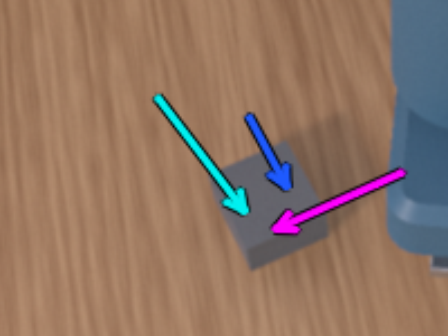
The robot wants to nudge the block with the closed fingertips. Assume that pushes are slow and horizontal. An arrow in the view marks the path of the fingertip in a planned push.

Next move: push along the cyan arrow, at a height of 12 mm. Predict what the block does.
It slides, and turns counterclockwise by about 45° (seen from above).
